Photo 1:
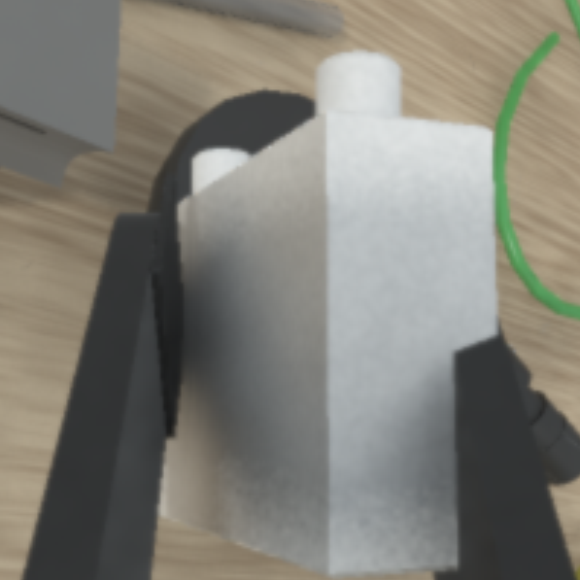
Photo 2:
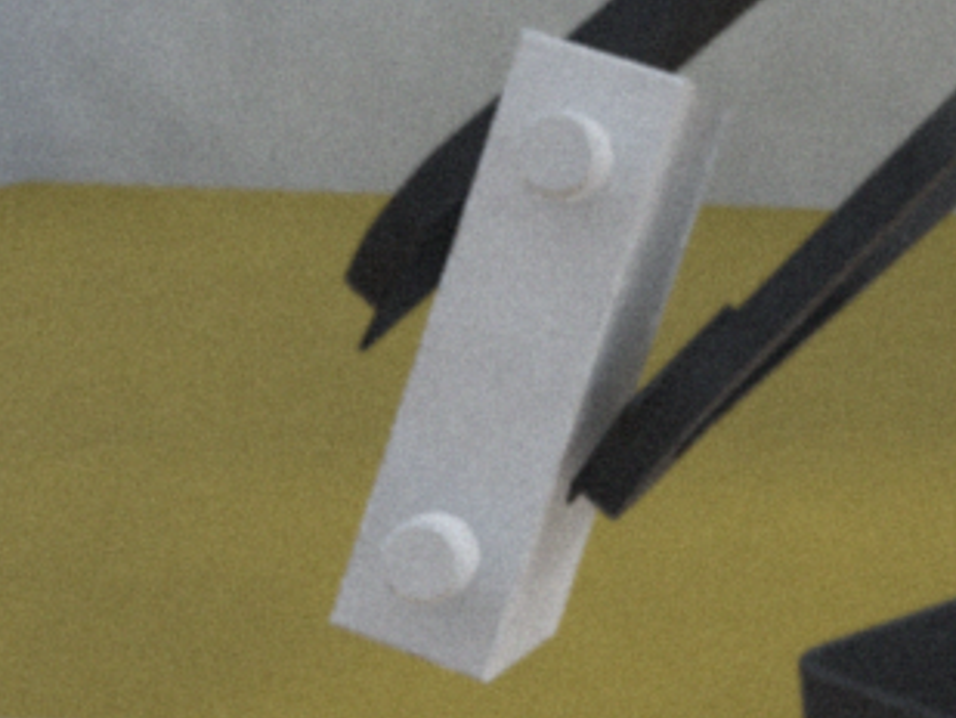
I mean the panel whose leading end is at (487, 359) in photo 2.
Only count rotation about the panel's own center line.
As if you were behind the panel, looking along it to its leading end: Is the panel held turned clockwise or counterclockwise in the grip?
clockwise
